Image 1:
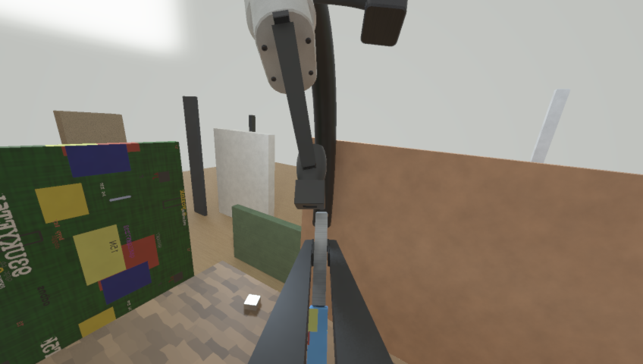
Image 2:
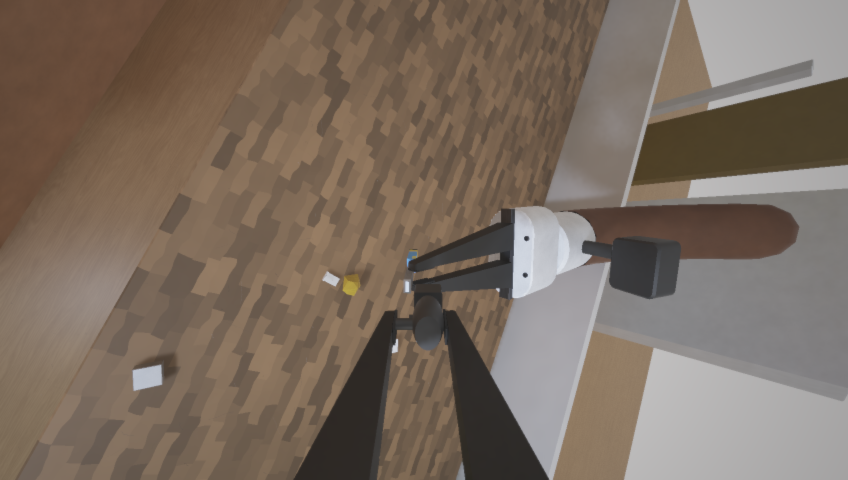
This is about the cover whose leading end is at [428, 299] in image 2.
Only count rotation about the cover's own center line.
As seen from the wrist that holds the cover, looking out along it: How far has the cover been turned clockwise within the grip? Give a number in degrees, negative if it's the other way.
0.0
